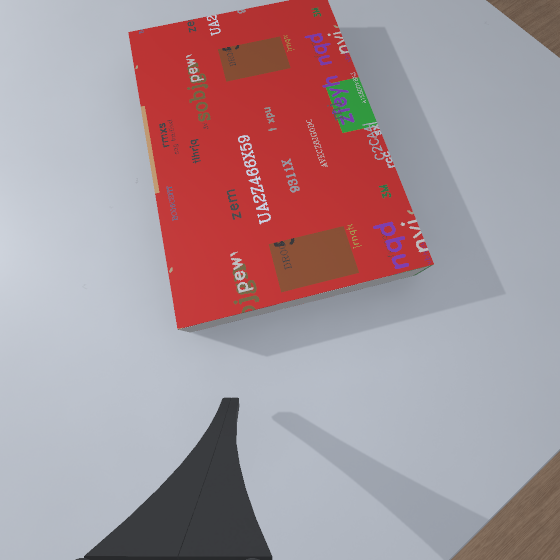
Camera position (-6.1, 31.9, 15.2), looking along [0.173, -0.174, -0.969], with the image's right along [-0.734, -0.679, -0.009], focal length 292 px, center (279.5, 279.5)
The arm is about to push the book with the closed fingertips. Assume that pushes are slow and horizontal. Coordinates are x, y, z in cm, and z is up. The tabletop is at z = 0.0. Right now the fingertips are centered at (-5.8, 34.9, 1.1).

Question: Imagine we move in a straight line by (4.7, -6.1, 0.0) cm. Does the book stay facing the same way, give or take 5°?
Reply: Yes
